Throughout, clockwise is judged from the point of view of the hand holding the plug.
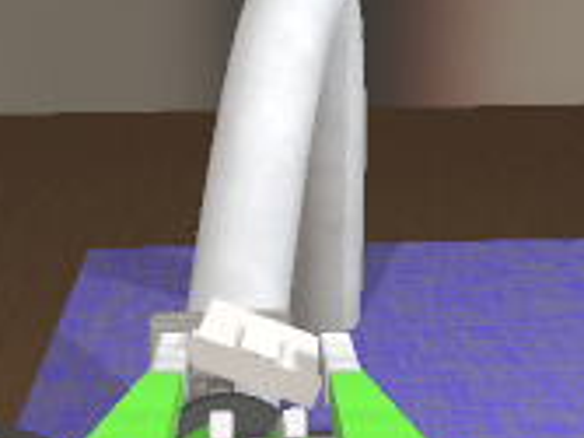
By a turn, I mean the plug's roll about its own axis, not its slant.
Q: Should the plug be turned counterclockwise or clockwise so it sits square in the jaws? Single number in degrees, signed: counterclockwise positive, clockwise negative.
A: 20
